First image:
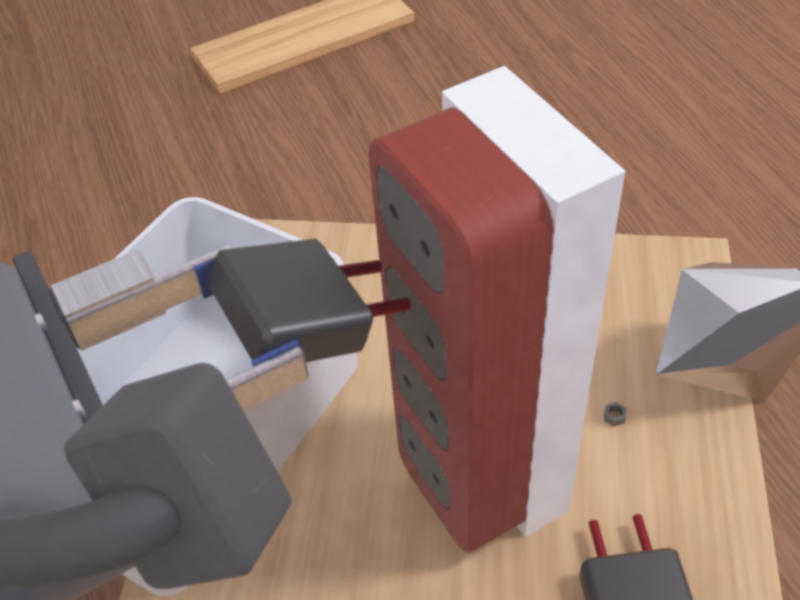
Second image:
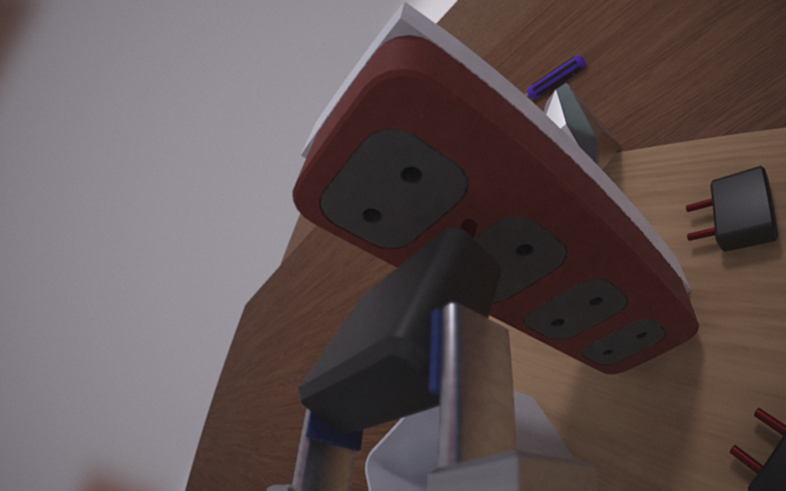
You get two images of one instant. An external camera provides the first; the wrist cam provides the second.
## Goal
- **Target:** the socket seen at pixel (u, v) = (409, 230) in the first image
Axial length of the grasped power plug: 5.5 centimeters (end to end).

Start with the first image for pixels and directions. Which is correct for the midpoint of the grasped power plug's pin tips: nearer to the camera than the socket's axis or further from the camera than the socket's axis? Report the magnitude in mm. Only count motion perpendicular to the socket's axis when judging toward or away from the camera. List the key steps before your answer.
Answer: The first image: tip at (393, 284), socket at (409, 230)
The second image: tip at (446, 243), socket at (390, 196)
Let g be the gap along the axis, d the offset away from the first image's camera, and s the offset downward in the first image
s ≈ 13.4 mm
In the first image it looks 11.6 mm out along the axis: 0.94 g + 0.33 d - 0.01 s = 11.6
In the second image it looks 10.7 mm out along the axis: 0.65 g + 0.71 d - 0.26 s = 10.7
Solving: g = 8.1 mm, d = 12.6 mm
Answer: 12.6 mm further
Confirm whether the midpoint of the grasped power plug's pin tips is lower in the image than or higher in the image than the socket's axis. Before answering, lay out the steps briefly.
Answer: Tip at (393, 284), socket at (409, 230)
Gap along the axis ≈ 7.9 mm
Pushed straight in, it lands at (415, 274)
Its miss has a component of 42.9 px toward the bottom of the picture
Scale that way ≈ 3.19 px/mm
Offset = 42.9 / 3.19 = 13.4 mm
Answer: Lower
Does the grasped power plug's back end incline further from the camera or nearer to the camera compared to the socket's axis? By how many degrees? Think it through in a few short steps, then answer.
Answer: If it were straight, the grasped power plug would be seen about 73° from end-on
It's seen about 58° from end-on
Its back end leans 73 - 58 = 15° nearer to the camera, so its tip points further from the camera
Answer: 15 degrees nearer
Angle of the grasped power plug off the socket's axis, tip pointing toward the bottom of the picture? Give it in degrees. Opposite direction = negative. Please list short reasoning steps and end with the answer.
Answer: Tip at (393, 284)
50 mm back along its center line: (249, 307)
If it were straight, that would be at (251, 351)
The difference has a component of 40.8 px toward the top of the picture
At about 3.37 px/mm, that's 40.8 / 3.37 = 12.1 mm
Its back end leans asin(12.1 / 50) = 14° that way, so its tip points toward the bottom of the picture
Answer: 14
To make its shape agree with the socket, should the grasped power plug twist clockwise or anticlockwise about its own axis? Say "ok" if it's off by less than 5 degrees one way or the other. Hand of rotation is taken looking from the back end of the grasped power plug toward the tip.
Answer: ok
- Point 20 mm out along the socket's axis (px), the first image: (352, 256)
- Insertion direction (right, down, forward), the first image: [0.86, -0.41, 0.30]
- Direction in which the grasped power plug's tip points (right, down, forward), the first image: [0.84, -0.14, 0.53]
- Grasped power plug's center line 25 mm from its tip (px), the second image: (417, 301)
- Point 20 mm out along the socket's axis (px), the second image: (383, 250)
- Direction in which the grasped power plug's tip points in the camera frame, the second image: [0.39, -0.54, 0.75]
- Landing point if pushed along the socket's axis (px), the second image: (446, 223)
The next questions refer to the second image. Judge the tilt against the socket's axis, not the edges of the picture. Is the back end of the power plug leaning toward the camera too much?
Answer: Yes
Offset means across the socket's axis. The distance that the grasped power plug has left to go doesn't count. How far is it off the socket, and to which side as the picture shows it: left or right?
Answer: 16.1 mm to the right
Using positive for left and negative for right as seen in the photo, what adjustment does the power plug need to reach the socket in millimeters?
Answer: +16.1 mm
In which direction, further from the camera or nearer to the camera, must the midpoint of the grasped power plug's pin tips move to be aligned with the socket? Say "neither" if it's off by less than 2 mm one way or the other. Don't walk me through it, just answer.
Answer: Nearer
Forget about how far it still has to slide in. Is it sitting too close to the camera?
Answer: No
